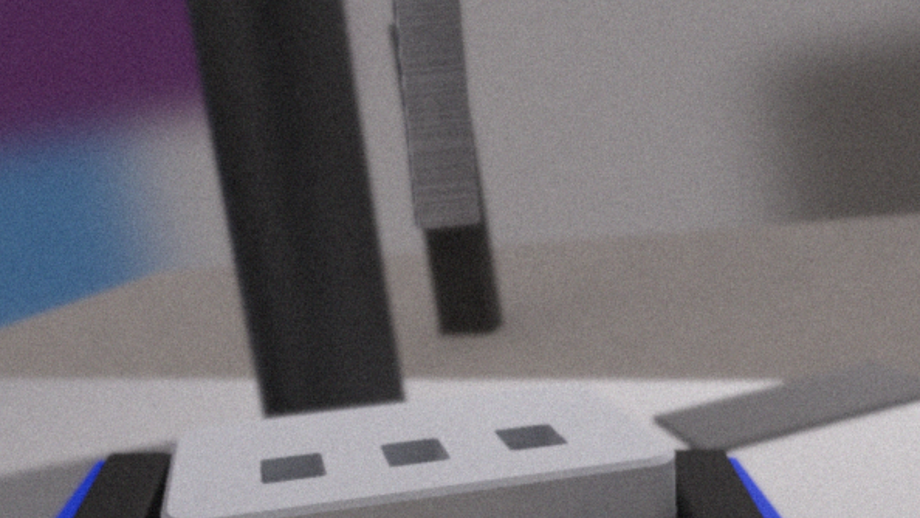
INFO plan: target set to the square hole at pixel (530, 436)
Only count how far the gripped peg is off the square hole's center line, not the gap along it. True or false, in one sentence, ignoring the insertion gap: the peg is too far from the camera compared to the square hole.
False, it is not too far from the camera.
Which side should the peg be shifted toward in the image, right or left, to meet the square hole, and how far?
Right, 9 mm
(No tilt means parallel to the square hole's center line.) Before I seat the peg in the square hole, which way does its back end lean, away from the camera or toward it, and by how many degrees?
Toward the camera, by 2 degrees.
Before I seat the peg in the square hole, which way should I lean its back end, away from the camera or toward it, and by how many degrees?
Away from the camera, by 2 degrees.
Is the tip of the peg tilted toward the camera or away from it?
away
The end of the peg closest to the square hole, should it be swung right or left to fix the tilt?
It should be swung left.
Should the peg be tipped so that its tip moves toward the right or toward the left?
Its tip should move toward the left.
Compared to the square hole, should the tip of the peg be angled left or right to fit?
Left.
